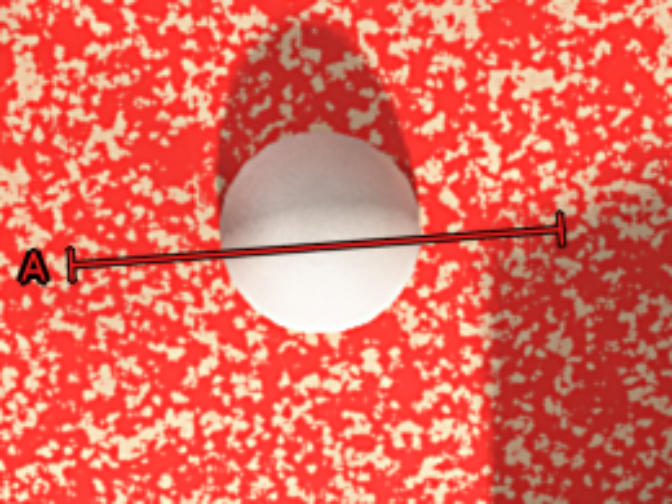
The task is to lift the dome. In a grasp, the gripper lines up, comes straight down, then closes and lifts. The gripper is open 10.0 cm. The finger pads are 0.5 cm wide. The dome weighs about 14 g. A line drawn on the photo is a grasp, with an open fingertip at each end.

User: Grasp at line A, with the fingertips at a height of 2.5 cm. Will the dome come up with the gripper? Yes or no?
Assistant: No
